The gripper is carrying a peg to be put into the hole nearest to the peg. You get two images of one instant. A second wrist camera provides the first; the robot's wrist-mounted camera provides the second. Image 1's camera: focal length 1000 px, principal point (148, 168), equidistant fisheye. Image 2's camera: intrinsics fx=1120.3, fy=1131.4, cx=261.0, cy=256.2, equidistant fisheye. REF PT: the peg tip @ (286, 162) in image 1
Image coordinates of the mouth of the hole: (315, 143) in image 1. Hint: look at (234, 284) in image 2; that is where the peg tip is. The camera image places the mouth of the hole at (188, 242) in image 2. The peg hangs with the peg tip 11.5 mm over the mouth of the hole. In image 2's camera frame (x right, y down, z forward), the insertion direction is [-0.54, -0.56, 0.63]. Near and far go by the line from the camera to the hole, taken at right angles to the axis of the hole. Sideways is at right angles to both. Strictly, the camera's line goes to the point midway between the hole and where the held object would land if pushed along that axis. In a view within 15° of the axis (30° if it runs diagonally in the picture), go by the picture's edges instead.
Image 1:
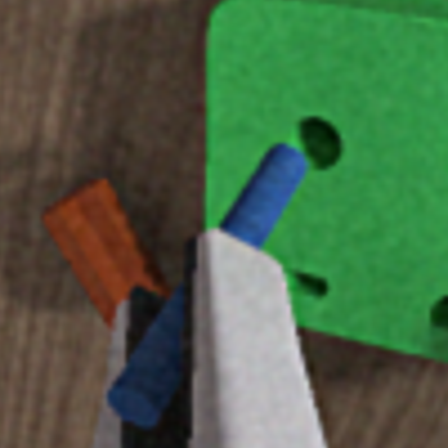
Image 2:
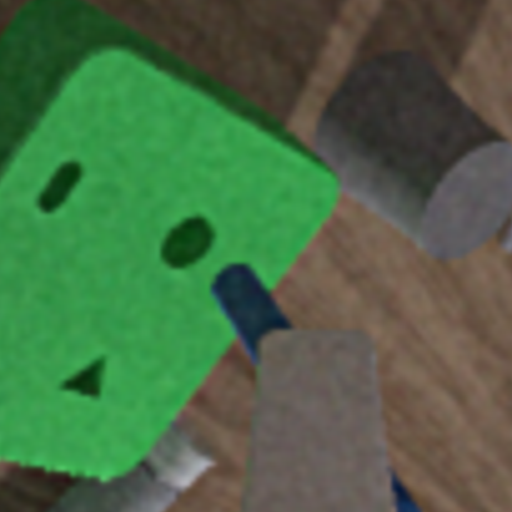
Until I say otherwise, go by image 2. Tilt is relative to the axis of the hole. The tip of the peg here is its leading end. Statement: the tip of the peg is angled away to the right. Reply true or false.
true
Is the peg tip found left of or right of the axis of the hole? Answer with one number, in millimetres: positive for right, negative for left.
1.0
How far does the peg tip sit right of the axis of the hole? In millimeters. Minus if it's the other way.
1.0
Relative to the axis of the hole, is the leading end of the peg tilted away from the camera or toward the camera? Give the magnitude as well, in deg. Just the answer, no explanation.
15° away
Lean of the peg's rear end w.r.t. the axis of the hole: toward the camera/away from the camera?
toward
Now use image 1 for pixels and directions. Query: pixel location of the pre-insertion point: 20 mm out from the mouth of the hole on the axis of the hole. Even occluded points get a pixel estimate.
(270, 186)
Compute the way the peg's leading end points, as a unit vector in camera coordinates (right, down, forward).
[0.45, -0.58, 0.68]
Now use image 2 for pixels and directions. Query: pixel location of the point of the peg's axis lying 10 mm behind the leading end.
(258, 321)
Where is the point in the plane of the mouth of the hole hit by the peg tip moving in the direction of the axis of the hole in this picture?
(194, 239)
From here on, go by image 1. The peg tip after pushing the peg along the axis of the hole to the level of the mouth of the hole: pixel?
(311, 139)
